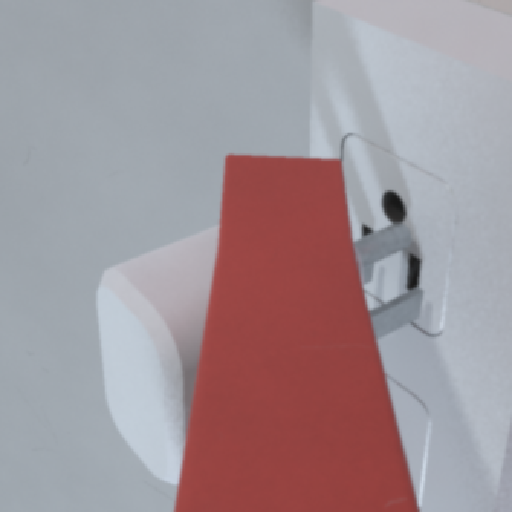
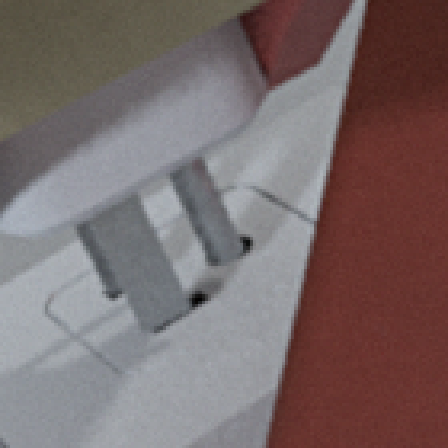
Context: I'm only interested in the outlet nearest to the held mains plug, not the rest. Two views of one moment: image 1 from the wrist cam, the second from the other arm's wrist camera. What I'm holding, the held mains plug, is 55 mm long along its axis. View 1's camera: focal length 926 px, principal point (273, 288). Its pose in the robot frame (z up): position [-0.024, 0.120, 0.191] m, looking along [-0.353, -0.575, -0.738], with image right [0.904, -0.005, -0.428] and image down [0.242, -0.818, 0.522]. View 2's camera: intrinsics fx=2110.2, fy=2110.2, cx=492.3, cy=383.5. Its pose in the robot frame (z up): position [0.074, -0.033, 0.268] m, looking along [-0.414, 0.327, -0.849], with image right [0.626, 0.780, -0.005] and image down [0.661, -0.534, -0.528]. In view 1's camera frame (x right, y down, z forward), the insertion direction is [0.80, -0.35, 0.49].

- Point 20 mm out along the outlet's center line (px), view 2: (126, 139)
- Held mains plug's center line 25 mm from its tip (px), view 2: (102, 107)
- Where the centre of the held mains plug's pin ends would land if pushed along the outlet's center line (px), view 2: (192, 295)
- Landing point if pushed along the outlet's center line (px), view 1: (408, 256)
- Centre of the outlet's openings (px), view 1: (391, 235)
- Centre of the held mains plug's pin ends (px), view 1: (399, 260)
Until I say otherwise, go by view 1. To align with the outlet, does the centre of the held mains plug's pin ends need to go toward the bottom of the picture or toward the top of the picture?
Up
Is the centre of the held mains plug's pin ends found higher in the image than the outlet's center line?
No
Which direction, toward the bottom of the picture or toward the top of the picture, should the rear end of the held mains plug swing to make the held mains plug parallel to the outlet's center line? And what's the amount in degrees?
0°
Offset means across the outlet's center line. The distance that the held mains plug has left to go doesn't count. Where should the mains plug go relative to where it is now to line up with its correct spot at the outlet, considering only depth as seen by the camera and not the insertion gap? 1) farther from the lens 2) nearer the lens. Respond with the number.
1
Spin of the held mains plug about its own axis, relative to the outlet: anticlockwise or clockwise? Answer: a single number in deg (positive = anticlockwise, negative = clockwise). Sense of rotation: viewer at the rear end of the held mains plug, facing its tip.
-5
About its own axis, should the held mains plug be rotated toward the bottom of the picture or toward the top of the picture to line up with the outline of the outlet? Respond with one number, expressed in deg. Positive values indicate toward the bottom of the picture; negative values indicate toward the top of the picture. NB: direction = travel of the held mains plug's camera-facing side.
-5
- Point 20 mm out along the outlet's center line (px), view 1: (305, 273)
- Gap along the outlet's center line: 2 mm
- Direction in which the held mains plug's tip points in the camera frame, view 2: [0.30, 0.77, 0.56]
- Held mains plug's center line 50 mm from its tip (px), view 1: (160, 372)
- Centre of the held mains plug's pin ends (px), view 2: (185, 280)
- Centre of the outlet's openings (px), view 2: (189, 274)
